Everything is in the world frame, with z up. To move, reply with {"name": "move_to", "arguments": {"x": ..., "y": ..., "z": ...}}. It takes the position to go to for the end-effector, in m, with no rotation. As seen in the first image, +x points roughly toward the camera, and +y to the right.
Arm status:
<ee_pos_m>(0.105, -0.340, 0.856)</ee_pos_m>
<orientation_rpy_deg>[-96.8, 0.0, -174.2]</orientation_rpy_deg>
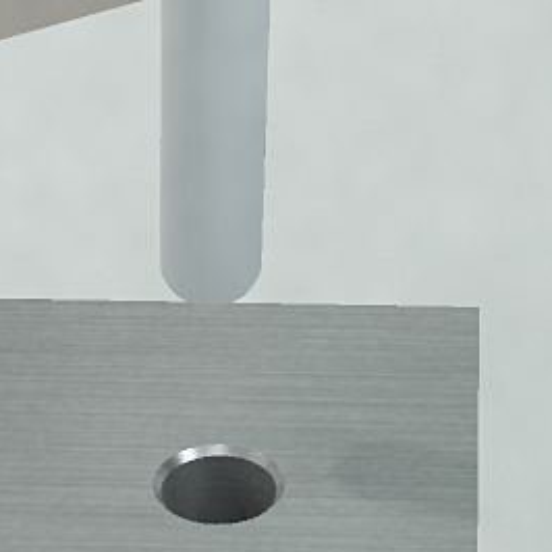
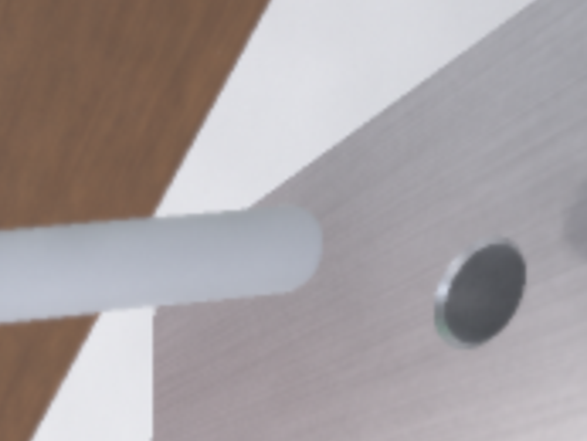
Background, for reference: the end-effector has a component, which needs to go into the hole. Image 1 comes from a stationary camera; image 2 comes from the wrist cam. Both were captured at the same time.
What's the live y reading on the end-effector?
-0.340 m
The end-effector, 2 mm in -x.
{"name": "move_to", "arguments": {"x": 0.103, "y": -0.340, "z": 0.856}}
